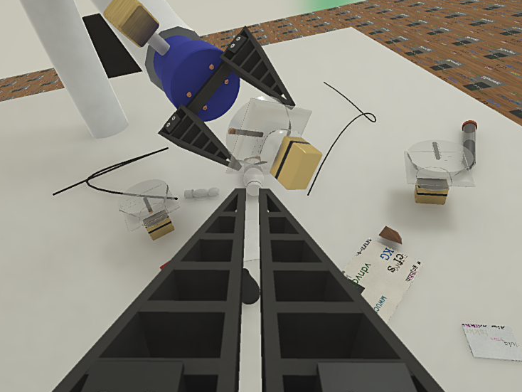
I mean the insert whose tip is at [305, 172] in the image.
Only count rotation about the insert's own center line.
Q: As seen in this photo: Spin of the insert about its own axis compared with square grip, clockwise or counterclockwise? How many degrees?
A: 27° counterclockwise
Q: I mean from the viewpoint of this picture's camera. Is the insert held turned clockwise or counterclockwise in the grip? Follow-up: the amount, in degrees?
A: 27° counterclockwise
